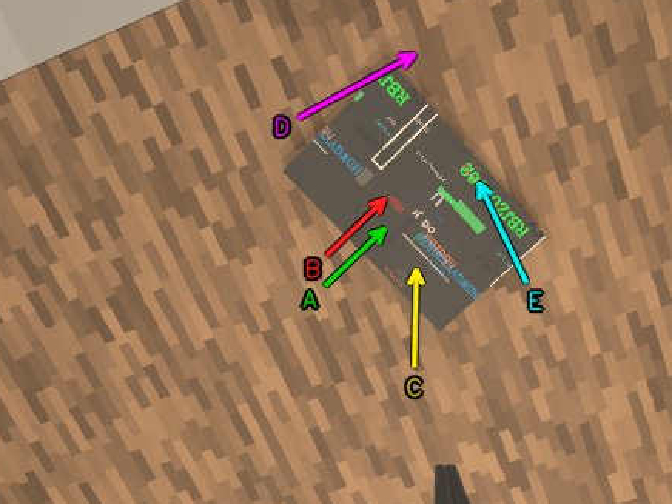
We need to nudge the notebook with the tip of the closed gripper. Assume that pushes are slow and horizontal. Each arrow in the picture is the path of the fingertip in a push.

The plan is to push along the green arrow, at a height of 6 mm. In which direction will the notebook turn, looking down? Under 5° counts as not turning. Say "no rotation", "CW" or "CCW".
no rotation
